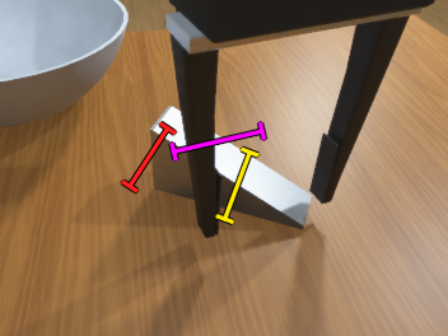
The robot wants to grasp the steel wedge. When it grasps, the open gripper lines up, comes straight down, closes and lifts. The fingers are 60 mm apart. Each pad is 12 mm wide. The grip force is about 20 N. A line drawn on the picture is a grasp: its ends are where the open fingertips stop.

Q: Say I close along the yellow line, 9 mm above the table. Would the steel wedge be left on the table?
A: No
